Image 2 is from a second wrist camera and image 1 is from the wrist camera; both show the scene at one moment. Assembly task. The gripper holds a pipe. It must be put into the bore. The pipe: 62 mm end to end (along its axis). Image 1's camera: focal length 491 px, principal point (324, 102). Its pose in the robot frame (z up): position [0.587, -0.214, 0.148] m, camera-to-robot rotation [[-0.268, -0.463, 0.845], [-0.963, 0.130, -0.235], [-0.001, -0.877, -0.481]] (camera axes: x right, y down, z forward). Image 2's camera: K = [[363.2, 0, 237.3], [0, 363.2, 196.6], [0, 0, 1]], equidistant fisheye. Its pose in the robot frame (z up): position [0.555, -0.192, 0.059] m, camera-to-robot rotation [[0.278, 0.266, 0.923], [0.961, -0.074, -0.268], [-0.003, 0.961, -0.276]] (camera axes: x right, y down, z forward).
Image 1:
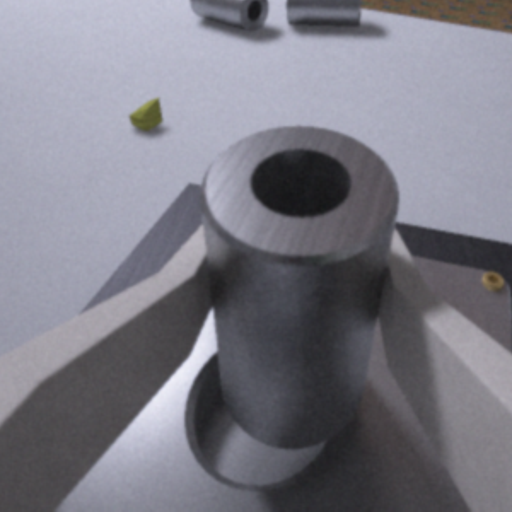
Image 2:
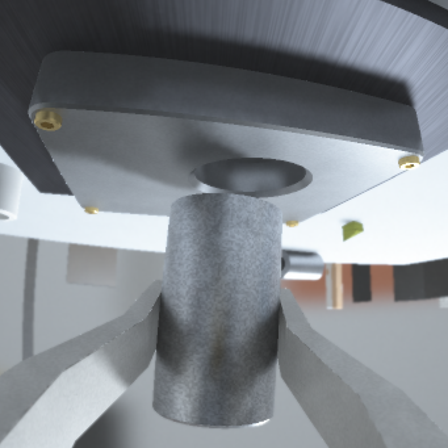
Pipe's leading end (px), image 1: (293, 368)
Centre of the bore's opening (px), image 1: (264, 399)
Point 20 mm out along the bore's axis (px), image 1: (259, 349)
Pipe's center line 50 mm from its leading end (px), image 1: (299, 226)
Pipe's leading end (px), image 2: (226, 213)
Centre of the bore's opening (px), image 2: (250, 181)
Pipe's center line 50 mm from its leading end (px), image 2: (215, 375)
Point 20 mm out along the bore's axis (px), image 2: (250, 243)
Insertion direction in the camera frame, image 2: [0.00, -0.96, 0.28]
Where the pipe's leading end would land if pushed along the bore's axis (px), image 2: (226, 183)
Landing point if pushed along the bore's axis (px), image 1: (295, 392)

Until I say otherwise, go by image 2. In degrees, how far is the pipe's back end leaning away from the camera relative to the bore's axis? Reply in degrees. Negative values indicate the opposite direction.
-4

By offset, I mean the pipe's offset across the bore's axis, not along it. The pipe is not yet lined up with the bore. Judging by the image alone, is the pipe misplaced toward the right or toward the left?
Toward the left

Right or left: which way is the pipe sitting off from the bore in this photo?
left

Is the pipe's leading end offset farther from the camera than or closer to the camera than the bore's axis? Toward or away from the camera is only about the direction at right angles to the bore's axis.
Farther

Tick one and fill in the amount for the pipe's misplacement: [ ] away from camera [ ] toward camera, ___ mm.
Away from camera, 1.8 mm

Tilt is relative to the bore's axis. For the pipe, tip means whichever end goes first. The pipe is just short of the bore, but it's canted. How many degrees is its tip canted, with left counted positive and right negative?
-3°

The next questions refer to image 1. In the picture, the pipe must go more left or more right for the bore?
More left

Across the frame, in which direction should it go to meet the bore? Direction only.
left
